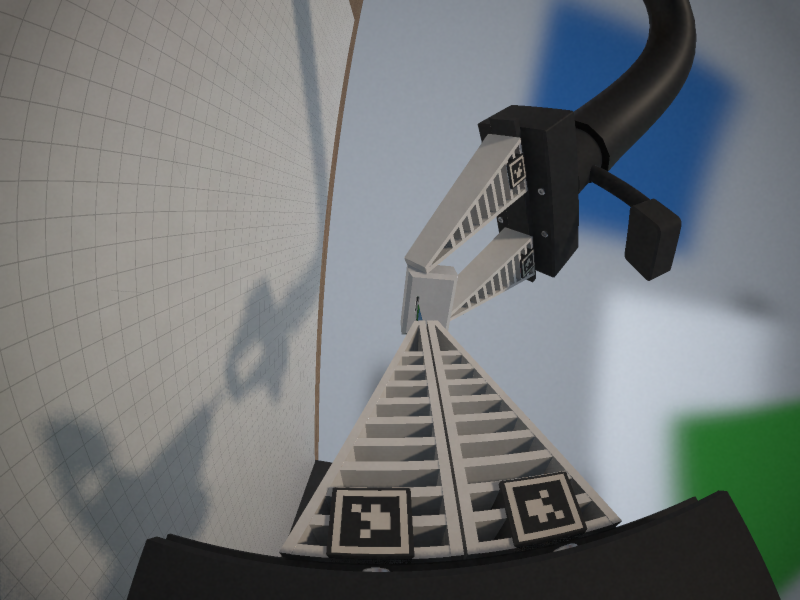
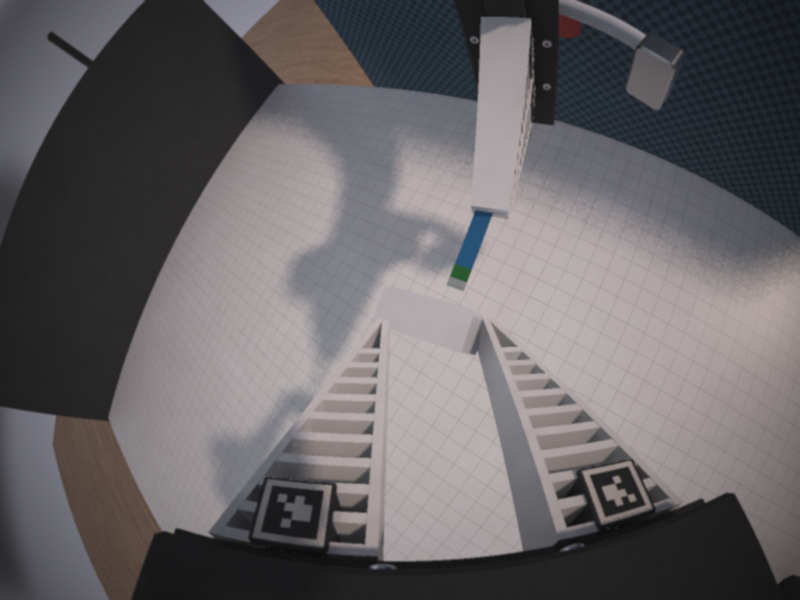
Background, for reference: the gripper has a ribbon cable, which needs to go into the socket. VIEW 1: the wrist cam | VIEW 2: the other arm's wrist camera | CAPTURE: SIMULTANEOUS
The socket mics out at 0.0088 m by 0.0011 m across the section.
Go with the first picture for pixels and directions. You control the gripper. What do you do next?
Swing the ribbon cable's tail end 4 degrees away from the camera, pivoting on its leading end. Shift the ribbon cable 0.6 mm right and 1.3 mm away from the camera. Then guide it straight in.

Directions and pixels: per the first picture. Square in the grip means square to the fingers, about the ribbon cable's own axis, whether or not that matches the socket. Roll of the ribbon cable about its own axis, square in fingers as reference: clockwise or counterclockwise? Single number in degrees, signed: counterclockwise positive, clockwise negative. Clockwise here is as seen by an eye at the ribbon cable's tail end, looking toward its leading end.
-5
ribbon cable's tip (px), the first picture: (416, 309)
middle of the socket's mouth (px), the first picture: (416, 304)
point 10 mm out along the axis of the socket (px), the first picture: (418, 313)
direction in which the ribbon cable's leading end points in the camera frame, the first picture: [-0.04, -0.35, 0.94]
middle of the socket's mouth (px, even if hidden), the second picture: (446, 305)
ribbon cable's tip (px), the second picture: (454, 288)
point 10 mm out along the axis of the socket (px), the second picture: (453, 283)
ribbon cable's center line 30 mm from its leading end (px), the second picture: (479, 224)
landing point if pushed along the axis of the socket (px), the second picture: (449, 306)
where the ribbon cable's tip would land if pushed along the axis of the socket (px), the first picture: (415, 302)
